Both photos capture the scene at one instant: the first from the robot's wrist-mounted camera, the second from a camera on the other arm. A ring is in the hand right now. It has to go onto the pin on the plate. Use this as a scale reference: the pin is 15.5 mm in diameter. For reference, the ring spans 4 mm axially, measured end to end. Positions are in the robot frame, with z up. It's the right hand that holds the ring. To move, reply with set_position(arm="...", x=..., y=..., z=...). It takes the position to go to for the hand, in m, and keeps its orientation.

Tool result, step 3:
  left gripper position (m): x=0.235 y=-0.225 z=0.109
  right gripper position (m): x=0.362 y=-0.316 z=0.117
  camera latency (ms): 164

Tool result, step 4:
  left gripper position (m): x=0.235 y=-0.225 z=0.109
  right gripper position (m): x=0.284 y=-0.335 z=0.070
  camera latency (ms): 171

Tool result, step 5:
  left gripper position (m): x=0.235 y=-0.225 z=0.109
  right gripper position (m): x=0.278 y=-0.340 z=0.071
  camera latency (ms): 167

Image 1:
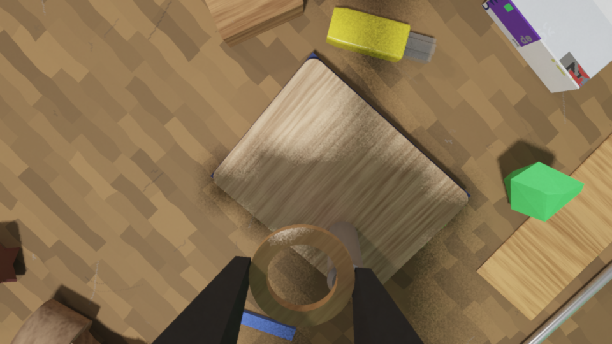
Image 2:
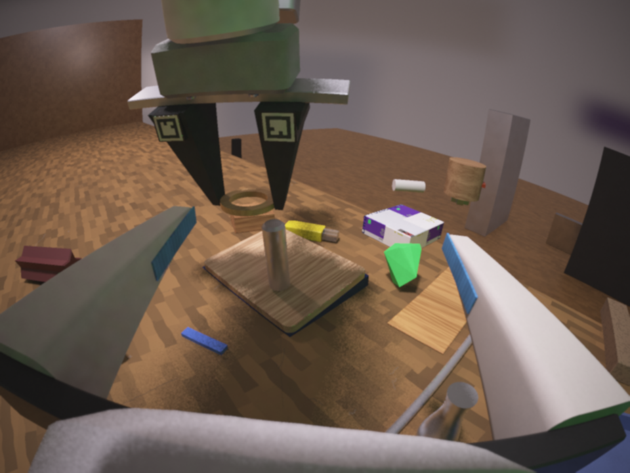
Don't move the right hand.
set_position(arm="right", x=0.278, y=-0.340, z=0.071)
